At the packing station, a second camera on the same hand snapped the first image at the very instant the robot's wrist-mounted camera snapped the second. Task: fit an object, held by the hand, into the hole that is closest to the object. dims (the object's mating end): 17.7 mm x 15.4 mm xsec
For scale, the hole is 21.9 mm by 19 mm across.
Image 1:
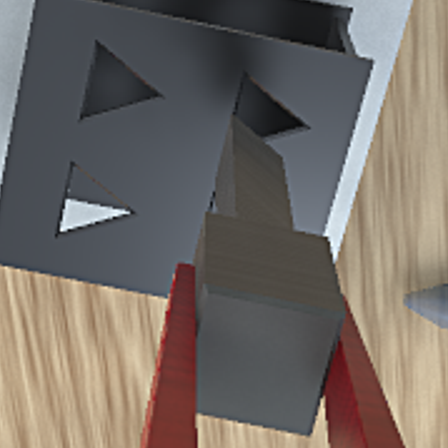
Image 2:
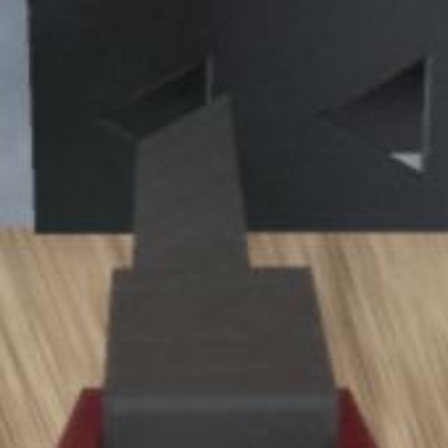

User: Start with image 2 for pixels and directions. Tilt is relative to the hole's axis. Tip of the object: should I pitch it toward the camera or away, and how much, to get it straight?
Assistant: Away, 3.8°
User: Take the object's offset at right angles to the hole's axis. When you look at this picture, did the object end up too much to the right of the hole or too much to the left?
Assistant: right
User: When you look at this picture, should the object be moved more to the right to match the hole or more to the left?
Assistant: left
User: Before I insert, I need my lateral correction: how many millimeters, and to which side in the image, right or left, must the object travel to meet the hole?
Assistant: 5 mm, left
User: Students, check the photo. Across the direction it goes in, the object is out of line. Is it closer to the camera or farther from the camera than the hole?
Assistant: Closer
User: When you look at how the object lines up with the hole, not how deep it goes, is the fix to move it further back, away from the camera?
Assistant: Yes
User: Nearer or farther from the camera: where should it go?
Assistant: farther
